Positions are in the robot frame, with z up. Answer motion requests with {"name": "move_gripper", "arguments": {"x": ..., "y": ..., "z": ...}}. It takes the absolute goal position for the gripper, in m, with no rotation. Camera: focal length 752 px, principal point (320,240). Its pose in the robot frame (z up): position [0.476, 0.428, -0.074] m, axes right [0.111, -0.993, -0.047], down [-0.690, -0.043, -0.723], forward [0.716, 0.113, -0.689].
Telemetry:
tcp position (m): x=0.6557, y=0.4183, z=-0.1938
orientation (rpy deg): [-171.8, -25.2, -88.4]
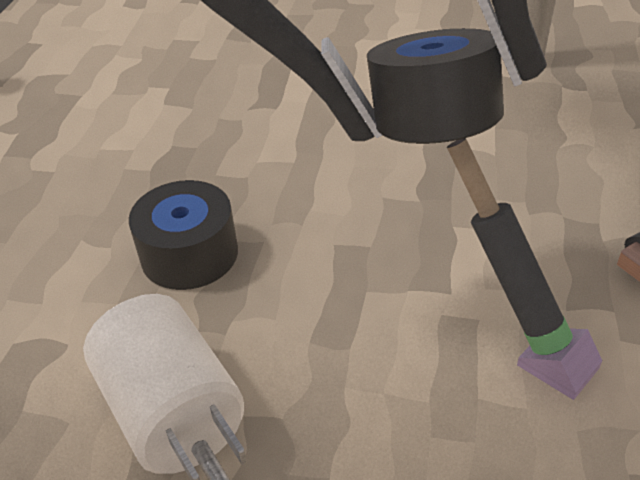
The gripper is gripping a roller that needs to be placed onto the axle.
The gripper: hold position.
{"name": "move_gripper", "arguments": {"x": 0.6557, "y": 0.4183, "z": -0.1938}}
